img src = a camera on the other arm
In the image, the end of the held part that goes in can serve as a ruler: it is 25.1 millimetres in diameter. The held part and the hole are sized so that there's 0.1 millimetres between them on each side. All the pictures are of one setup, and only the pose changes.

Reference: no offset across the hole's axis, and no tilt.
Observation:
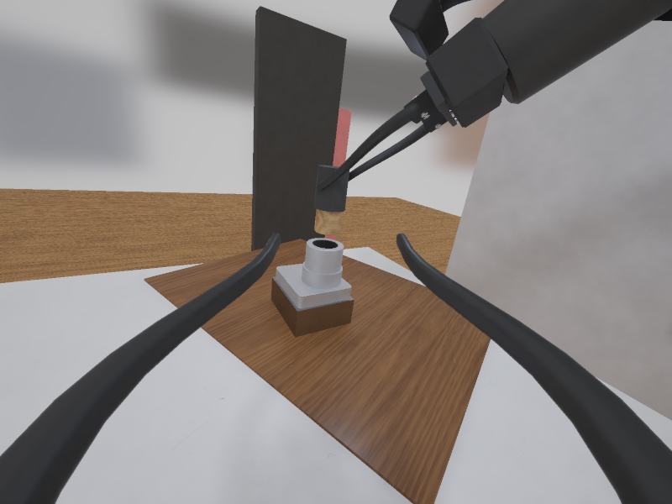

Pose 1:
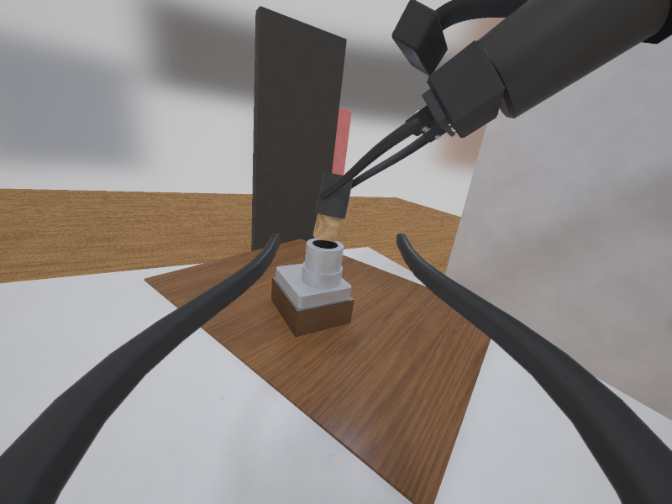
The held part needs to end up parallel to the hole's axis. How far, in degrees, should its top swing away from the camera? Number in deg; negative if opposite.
-10

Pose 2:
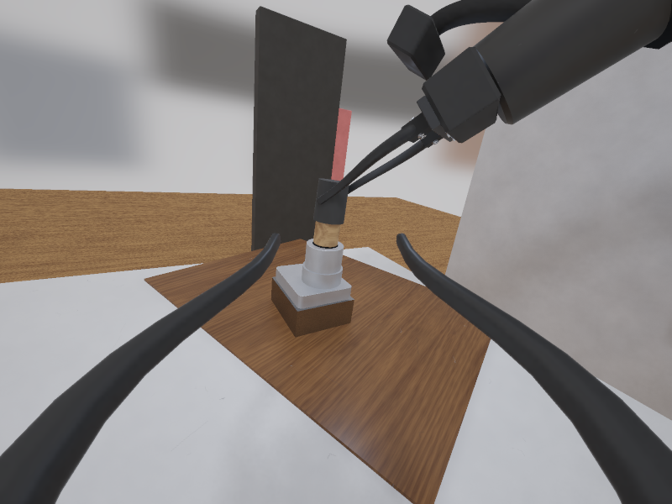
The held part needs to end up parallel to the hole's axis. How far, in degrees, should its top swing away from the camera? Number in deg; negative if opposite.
-2

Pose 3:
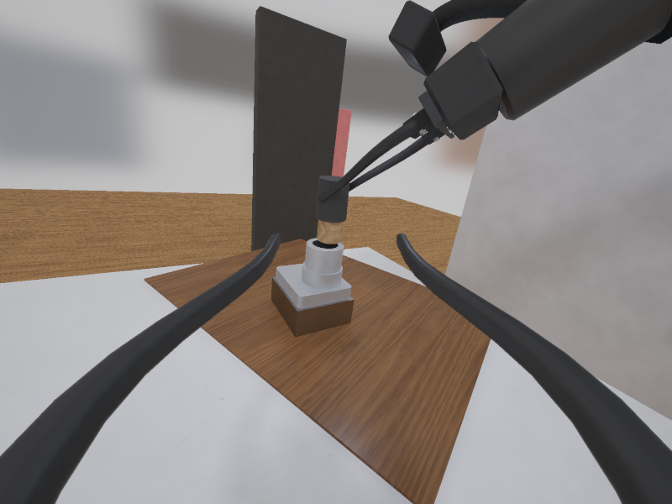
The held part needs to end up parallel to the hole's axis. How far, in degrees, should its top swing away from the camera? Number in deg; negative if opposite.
4

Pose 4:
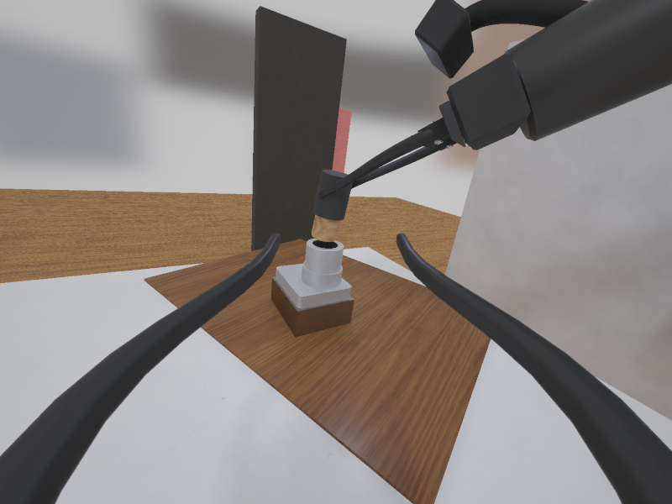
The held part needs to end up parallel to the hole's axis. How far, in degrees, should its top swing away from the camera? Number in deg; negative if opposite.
4

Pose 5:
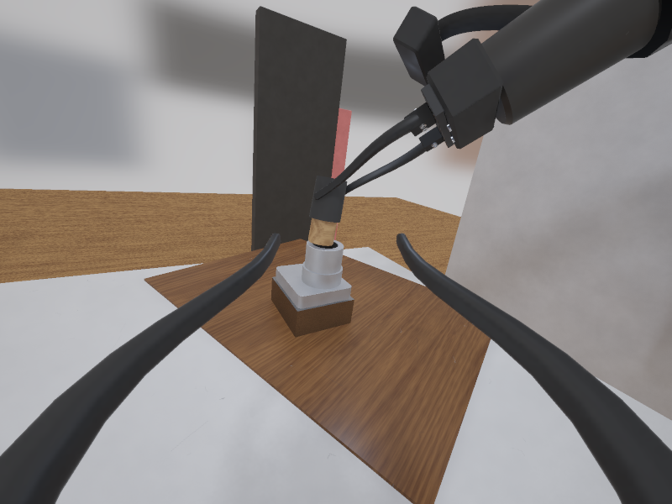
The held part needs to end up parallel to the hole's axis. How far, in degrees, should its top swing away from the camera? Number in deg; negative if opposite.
-7

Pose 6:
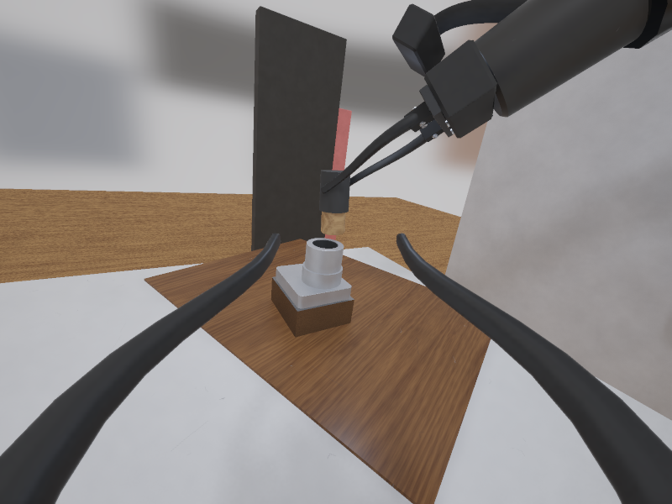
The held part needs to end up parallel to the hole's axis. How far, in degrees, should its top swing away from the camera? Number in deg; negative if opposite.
0

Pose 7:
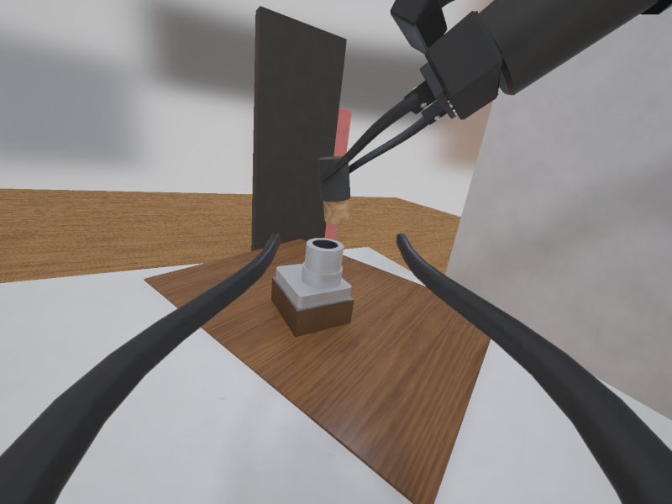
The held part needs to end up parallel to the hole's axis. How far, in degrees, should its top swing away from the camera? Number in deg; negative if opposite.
3
